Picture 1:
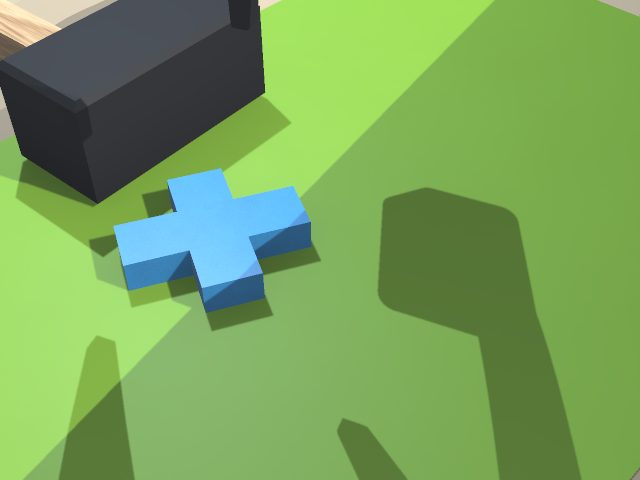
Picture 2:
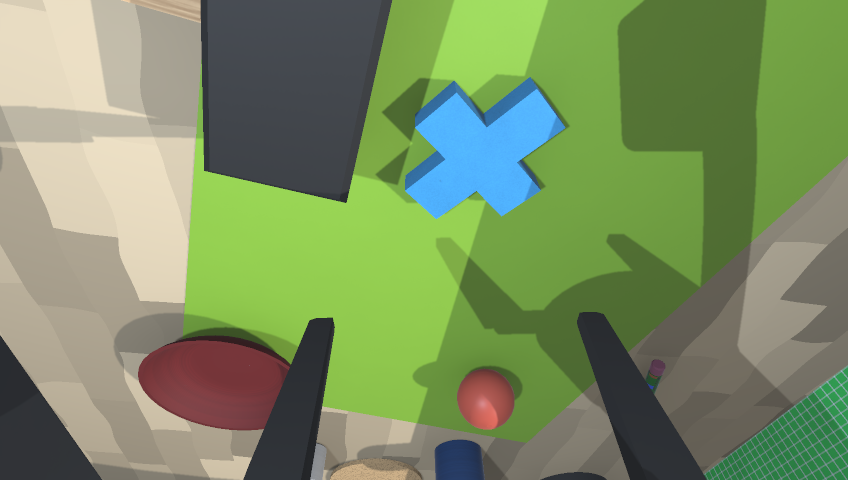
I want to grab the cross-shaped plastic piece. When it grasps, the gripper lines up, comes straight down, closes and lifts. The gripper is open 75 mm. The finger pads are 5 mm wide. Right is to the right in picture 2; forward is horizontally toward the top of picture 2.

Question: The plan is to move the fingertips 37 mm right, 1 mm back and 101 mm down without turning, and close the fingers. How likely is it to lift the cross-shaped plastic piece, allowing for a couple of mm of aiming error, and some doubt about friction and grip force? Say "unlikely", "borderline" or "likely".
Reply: borderline

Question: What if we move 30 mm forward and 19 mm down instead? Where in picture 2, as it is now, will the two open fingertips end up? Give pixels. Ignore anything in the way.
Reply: (329, 205) and (582, 199)

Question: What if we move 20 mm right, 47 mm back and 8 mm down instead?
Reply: (404, 383) and (596, 379)

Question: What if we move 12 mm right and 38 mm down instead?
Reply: (380, 242) and (581, 238)

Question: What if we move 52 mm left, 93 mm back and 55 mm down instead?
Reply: (273, 355) and (413, 352)

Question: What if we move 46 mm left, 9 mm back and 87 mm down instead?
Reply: (264, 191) and (424, 188)

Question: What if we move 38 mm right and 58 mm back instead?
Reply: (451, 417) and (642, 412)

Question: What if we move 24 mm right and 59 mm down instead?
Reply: (412, 208) and (595, 204)
